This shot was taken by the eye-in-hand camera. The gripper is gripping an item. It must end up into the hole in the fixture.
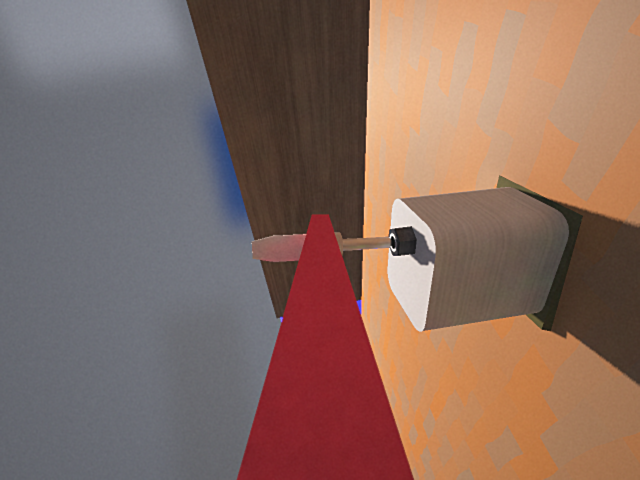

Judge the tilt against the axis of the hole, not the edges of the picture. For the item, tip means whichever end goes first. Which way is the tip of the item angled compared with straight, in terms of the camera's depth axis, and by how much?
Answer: Away from the camera, 3°

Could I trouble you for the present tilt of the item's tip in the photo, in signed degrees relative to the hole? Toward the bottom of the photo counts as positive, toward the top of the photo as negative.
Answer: +3°

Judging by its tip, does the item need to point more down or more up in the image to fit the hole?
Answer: up

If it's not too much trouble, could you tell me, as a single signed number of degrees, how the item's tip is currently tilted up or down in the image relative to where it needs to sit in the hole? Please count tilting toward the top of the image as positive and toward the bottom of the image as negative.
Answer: -3°
